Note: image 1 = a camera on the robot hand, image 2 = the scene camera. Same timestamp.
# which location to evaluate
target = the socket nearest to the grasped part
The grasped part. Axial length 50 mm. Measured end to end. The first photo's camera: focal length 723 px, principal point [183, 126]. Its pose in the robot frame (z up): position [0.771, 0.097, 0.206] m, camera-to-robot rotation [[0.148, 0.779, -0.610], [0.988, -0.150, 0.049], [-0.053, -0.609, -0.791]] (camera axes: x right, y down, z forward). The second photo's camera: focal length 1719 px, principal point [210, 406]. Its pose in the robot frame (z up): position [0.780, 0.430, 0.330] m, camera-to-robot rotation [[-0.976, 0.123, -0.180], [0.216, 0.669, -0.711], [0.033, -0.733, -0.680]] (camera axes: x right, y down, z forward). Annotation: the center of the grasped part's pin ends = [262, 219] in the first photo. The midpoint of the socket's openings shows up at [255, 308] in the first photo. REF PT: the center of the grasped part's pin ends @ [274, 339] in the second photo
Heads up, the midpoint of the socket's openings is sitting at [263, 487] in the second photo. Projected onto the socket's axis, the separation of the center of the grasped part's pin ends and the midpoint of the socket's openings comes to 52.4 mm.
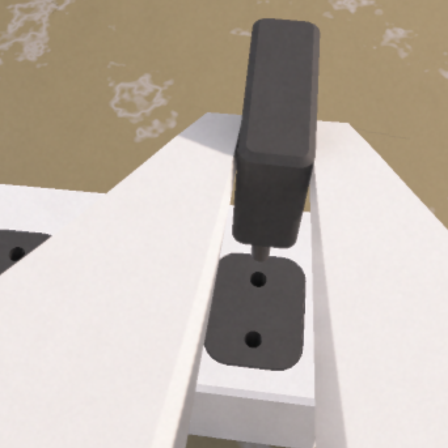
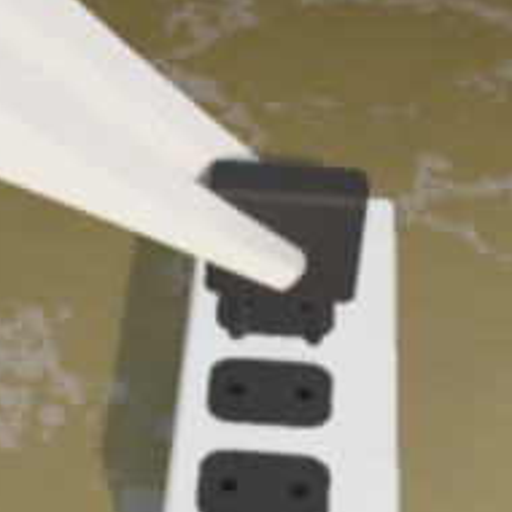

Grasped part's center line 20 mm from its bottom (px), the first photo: [269, 172]
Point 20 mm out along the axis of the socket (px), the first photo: [257, 278]
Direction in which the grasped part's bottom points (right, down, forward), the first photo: [0.01, 0.62, 0.79]
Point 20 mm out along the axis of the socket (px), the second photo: [267, 433]
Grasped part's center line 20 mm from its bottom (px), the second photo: [280, 277]
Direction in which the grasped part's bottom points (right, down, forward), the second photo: [-0.04, 0.71, 0.71]
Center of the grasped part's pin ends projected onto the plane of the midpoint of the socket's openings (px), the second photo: [263, 488]
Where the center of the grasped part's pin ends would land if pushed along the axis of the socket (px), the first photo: [256, 308]

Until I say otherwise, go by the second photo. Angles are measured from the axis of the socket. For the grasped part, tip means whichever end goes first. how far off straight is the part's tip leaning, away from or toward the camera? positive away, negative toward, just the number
+2°

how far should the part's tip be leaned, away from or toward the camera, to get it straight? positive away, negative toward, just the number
-2°

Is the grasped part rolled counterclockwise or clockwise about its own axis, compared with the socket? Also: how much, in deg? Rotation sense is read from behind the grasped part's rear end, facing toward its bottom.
0°
